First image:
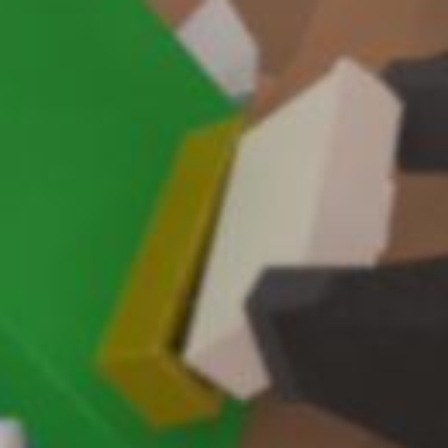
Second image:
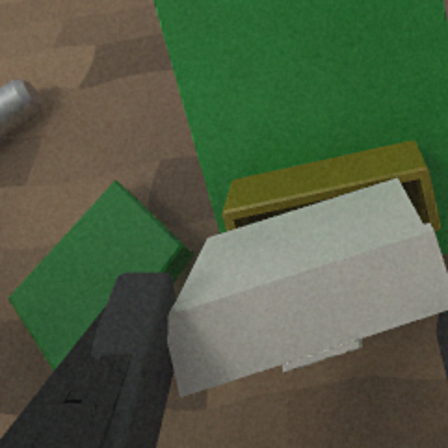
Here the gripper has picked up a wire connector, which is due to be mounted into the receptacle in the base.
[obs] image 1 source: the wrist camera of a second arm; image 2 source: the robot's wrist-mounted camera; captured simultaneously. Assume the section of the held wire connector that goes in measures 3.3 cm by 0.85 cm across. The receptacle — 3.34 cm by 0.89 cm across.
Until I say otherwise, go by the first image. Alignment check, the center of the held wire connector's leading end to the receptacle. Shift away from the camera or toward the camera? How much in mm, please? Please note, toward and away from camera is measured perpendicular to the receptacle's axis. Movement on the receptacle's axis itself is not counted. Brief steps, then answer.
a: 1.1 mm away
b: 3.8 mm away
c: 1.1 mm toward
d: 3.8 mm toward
The first image: leading end at (240, 262), receptacle at (231, 257)
The second image: leading end at (310, 232), receptacle at (331, 222)
Let g be the gap along the axis, d the offset away from the first image's camera, and s the offset downward in the first image
s ≈ 0.8 mm
In the first image it looks 0.9 mm out along the axis: 0.8 g + 0.61 d = 0.9
In the second image it looks -3.6 mm across the axis (right is positive): 0.84 d - 0.54 s = -3.6
Solving: g = 4.0 mm, d = -3.8 mm
So: b
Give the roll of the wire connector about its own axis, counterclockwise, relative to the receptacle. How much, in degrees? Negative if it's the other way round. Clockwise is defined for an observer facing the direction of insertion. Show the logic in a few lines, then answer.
Across its leading end, its midline runs from (212, 243) to (267, 280)
Matched to the receptacle, that would run from (212, 241) to (267, 282)
So it's rolled about 3° counterclockwise
So: 3
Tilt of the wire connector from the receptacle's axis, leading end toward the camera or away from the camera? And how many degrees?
Away, 8 deg
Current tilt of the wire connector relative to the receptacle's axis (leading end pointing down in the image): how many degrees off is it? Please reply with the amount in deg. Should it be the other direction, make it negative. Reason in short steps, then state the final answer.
Leading end at (240, 262)
20 mm back along its center line: (350, 191)
If it were straight, that would be at (378, 226)
The difference has a component of 41.1 px up in the image
At about 9.19 px/mm, that's 41.1 / 9.19 = 4.5 mm
Its rear end leans asin(4.5 / 20) = 13° that way, so its leading end points down in the image
So: 13
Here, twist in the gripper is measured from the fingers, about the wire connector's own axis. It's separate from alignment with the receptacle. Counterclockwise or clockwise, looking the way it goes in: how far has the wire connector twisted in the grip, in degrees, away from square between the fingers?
counterclockwise, 16 degrees
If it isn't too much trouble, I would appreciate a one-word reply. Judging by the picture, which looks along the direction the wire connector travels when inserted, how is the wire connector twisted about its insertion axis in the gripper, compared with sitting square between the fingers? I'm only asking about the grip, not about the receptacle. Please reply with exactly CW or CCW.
CCW
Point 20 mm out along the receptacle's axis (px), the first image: (365, 221)
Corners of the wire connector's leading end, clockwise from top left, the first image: (238, 138), (290, 174), (241, 400), (182, 362)
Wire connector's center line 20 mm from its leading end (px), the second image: (309, 308)
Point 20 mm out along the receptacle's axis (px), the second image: (339, 328)
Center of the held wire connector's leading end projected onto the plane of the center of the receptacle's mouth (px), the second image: (310, 216)
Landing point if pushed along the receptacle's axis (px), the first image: (214, 269)
